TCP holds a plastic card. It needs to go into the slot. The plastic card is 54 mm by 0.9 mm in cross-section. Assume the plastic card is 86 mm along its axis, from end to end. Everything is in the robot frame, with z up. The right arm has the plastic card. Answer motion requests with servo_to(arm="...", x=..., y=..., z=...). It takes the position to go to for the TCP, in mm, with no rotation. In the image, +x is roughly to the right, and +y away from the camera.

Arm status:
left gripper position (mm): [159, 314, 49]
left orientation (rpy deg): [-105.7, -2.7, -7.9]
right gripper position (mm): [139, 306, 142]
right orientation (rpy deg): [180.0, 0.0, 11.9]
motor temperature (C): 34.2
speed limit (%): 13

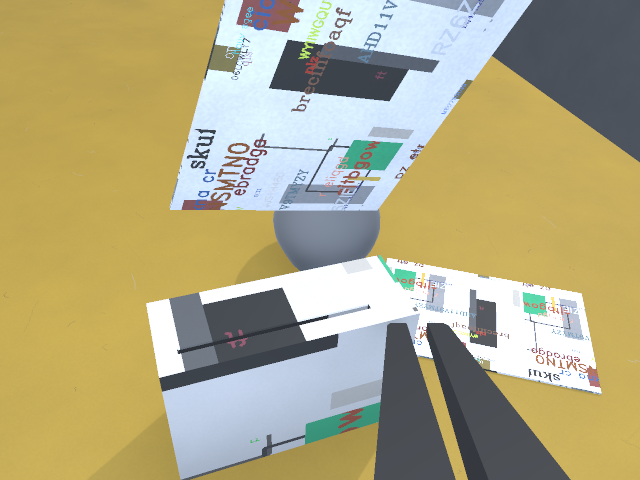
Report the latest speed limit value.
13%

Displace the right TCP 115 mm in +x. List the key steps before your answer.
Now at [139, 306, 142]
Move by [115, 0, 0]
x: 139 + 115 = 254
y: 306 + 0 = 306
z: 142 + 0 = 142
So: servo_to(arm="right", x=254, y=306, z=142)

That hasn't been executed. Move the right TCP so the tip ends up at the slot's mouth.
servo_to(arm="right", x=138, y=300, z=106)
